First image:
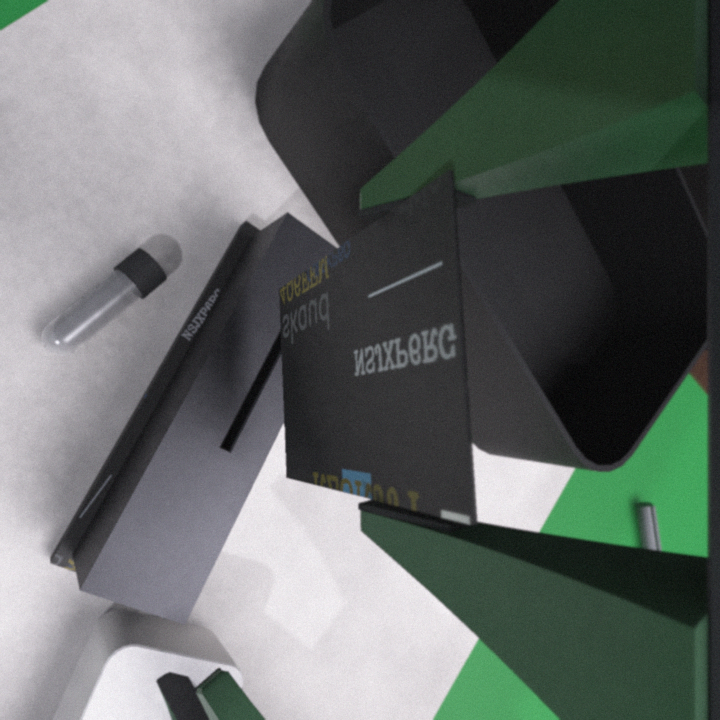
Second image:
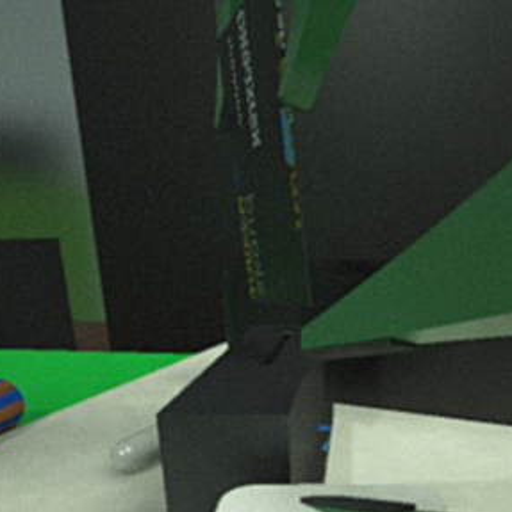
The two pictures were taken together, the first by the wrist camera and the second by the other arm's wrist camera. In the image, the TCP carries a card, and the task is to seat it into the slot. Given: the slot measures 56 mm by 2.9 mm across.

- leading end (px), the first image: x=283, y=382
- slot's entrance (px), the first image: x=268, y=366
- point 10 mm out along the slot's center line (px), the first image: x=280, y=365
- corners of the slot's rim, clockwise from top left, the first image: x=303, y=288, x=310, y=293, x=230, y=450, x=221, y=446
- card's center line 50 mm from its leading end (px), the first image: x=359, y=365
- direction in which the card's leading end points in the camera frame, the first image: [-0.44, 0.10, 0.89]
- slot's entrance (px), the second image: x=278, y=346
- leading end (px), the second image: x=278, y=303
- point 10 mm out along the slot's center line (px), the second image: x=277, y=318
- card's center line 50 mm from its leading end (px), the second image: x=258, y=140
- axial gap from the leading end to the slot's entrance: 15.7 mm
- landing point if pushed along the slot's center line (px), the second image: x=279, y=349
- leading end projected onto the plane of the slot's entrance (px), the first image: x=264, y=382

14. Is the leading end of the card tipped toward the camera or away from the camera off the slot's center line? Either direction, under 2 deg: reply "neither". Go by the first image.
away

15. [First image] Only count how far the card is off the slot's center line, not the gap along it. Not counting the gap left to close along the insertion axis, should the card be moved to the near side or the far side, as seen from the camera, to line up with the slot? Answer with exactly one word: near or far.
far

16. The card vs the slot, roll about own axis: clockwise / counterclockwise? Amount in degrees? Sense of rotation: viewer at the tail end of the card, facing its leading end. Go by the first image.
counterclockwise, 29 deg

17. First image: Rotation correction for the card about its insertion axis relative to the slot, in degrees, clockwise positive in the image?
+29

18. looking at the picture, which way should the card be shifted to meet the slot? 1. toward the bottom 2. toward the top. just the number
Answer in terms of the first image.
2

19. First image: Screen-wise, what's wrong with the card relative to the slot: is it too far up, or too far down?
It's too far down on the screen.

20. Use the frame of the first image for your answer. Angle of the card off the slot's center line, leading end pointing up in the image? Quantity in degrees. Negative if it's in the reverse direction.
-4

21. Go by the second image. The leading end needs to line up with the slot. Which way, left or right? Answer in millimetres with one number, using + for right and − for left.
-0.6
